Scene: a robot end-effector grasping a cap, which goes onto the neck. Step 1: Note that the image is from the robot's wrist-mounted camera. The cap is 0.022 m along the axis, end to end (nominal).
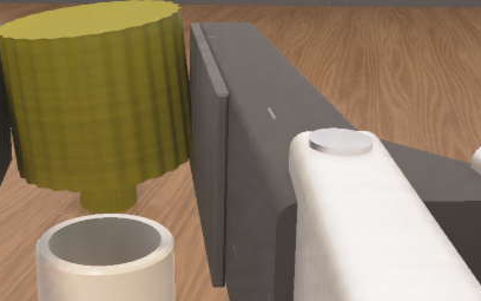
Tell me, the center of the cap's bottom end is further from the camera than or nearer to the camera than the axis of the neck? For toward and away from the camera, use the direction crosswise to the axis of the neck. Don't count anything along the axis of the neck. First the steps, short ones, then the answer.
Lower end at (107, 154), neck at (104, 239)
Gap along the axis ≈ 14.6 mm
Pushed straight on, it lands at (110, 243)
Its miss has a component of 3.8 px nearer to the camera
Scale that way ≈ 2.69 px/mm
Offset = 3.8 / 2.69 = 1.4 mm
So: nearer
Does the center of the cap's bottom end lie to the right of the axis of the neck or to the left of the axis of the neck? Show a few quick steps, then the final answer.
Lower end at (107, 154), neck at (104, 239)
Gap along the axis ≈ 14.6 mm
Pushed straight on, it lands at (110, 243)
Its miss has a component of 5.4 px to the right
Scale that way ≈ 6.27 px/mm
Offset = 5.4 / 6.27 = 0.9 mm
So: right
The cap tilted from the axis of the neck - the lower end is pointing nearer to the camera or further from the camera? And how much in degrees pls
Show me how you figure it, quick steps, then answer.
If it were straight, the cap would be seen about 72° from end-on
It's seen about 70° from end-on
Its rear end leans 72 - 70 = 2° nearer to the camera, so its lower end points further from the camera
So: further, 2 degrees
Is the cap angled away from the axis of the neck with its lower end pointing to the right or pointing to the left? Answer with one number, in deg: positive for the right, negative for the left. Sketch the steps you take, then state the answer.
Lower end at (107, 154)
20 mm back along its center line: (90, 29)
If it were straight, that would be at (102, 27)
The difference has a component of 12.9 px to the left
At about 6.66 px/mm, that's 12.9 / 6.66 = 1.9 mm
Its rear end leans asin(1.9 / 20) = 5° that way, so its lower end points to the right
So: 5
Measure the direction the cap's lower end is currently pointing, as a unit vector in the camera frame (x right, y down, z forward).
[0.12, 0.97, 0.21]
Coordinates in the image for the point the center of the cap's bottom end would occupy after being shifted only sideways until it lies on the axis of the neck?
(101, 152)
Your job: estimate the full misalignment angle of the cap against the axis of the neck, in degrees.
6 degrees
